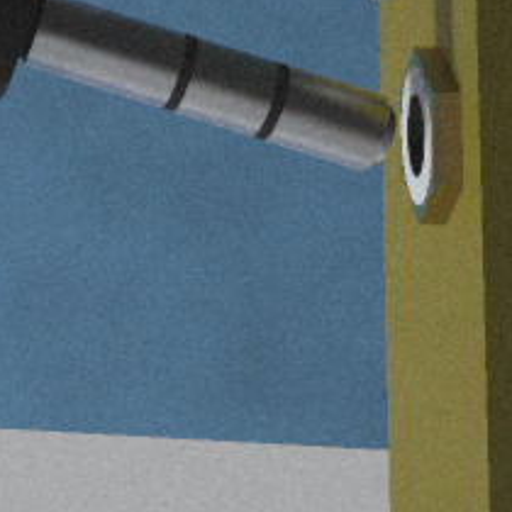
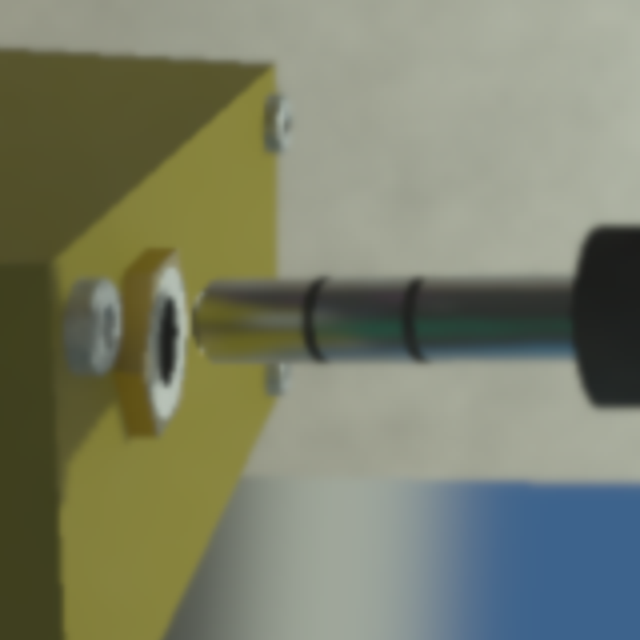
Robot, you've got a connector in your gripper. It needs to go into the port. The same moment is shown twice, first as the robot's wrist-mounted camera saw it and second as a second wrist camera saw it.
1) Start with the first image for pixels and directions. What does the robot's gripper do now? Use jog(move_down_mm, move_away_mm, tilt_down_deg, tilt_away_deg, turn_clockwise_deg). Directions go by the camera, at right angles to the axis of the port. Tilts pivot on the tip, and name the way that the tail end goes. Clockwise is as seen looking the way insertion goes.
jog(-0.1, 1.6, 17, 9, 0)
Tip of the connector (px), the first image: (383, 136)
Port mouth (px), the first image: (416, 135)
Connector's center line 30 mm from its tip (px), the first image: (23, 23)
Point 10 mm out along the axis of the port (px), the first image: (287, 133)
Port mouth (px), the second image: (168, 342)
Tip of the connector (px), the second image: (207, 321)
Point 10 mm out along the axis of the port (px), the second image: (308, 346)
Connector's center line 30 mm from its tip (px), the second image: (599, 317)
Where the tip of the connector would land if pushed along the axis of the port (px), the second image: (167, 320)
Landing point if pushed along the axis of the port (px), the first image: (420, 137)

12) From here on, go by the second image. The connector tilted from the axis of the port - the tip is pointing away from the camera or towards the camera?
Away
